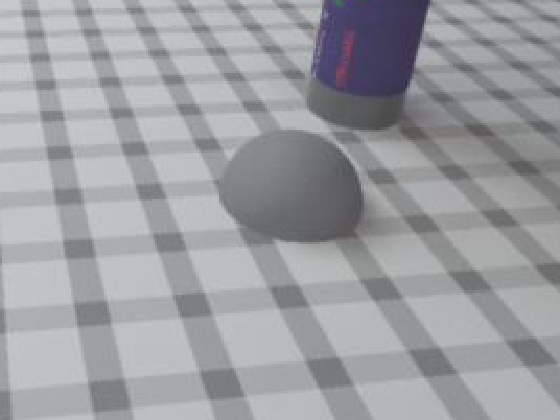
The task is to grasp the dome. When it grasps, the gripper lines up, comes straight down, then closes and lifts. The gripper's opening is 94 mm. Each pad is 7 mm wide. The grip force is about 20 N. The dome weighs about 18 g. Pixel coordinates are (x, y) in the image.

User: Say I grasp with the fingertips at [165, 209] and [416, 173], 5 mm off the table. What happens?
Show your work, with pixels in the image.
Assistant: Way in: clear.
The fingers overlap it by 19 mm from their tips.
Width at the pads: 46 mm
Once gripped, the pads press on it about 15° from head-on.
Weight: about 18 g
Center of mass: [293, 177], 2 mm horizontally from the middle of where it's gripped
The pads can hold that.
Answer: It's held firmly, and lifts cleanly.
